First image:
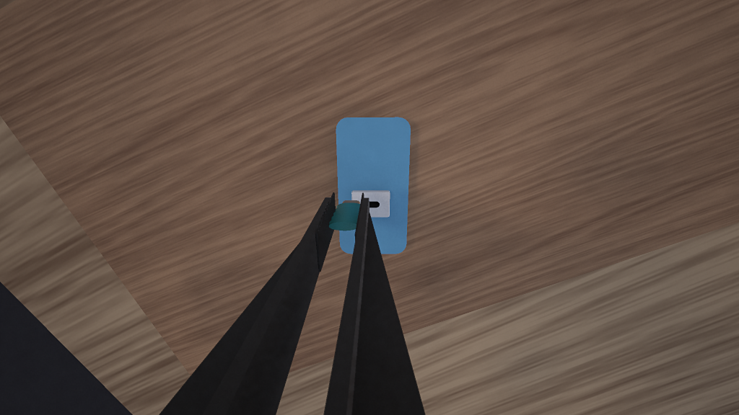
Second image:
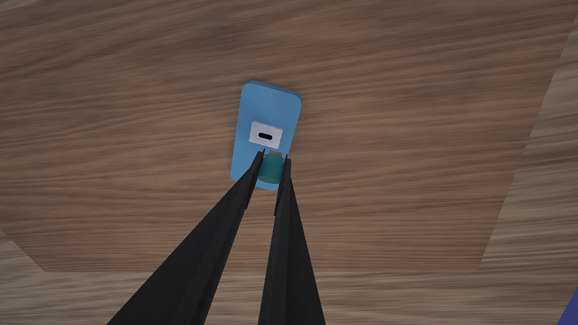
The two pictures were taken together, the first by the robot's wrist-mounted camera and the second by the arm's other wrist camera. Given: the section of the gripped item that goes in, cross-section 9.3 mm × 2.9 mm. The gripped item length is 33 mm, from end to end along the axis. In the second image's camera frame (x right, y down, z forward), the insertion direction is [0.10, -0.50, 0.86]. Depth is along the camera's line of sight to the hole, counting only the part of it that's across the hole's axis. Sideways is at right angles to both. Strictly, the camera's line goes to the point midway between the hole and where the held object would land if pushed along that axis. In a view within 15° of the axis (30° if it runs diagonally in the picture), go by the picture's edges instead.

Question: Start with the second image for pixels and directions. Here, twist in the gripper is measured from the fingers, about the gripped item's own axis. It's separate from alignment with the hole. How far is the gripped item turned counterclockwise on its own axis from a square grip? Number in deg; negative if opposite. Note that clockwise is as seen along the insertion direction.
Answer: 0

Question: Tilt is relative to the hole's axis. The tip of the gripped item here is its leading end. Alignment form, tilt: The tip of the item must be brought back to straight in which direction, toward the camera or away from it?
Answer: The tip must be brought back 2° toward the camera.

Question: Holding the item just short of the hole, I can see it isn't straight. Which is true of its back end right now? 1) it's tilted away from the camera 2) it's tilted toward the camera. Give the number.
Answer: 2

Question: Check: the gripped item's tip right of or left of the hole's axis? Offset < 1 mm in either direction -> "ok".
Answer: right

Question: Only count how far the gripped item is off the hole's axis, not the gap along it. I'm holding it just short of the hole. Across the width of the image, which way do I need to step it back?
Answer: To the left.

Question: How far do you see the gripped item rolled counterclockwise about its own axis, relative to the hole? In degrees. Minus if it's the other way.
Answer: 0

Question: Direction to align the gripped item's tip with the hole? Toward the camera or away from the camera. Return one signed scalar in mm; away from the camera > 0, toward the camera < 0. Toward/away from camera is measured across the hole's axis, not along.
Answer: -2.9

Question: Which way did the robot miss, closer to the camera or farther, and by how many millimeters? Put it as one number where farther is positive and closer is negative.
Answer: +2.9 mm
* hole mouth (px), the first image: [370, 204]
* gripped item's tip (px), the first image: [351, 202]
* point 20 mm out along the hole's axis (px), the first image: [370, 215]
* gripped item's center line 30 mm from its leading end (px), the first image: [344, 224]
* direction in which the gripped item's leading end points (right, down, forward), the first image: [0.04, -0.32, 0.95]
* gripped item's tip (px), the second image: [275, 153]
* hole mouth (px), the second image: [265, 136]
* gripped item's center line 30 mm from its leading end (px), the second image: [269, 177]
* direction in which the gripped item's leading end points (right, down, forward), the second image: [0.06, -0.48, 0.88]
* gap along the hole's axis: 11.9 mm
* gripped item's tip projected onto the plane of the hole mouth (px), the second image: [278, 145]
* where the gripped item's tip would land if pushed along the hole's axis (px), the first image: [352, 197]
